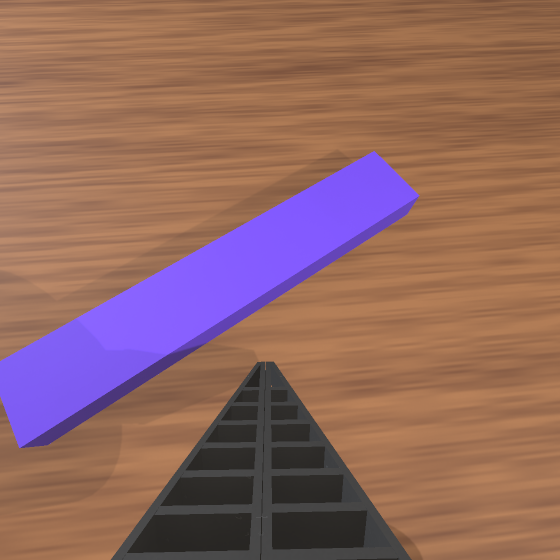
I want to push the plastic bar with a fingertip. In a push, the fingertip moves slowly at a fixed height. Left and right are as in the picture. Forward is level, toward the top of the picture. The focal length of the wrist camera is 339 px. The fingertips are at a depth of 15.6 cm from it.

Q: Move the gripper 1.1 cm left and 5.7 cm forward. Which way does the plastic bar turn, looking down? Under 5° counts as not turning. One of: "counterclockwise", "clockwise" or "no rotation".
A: counterclockwise

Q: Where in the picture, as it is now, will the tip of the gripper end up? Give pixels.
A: (247, 259)

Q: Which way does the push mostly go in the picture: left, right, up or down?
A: up

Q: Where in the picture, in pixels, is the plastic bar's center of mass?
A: (233, 278)
